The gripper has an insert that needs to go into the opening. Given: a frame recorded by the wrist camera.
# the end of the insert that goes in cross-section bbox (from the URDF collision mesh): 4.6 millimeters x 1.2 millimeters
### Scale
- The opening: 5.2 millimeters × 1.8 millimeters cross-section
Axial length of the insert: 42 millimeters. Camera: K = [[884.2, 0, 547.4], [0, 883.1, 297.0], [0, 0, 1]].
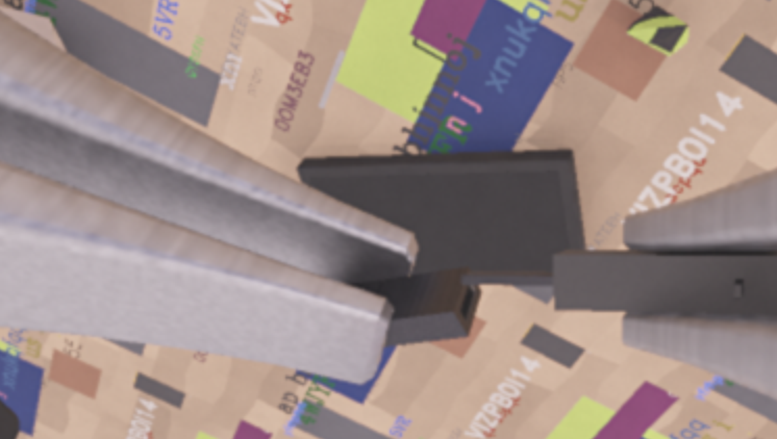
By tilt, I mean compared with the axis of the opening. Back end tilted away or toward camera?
away

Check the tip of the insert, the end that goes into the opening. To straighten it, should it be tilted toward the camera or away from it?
Away from it

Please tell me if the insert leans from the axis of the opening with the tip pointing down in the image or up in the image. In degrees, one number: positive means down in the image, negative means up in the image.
-8.5

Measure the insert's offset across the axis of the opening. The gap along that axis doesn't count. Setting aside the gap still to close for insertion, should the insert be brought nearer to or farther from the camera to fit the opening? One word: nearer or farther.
farther

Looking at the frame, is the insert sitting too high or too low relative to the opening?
Too high

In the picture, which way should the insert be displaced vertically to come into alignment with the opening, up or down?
Down

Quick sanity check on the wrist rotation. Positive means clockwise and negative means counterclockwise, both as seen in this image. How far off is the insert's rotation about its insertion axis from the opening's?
38.5°

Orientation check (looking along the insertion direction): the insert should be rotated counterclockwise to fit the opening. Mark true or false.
True
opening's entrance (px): (468,301)
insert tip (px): (467,277)
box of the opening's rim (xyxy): [461, 284, 475, 319]
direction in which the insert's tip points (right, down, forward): [-0.97, -0.02, 0.25]
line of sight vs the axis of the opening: 63.7 deg
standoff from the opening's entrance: 3.4 mm
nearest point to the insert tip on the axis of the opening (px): (492,298)
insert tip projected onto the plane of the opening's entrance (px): (442,281)
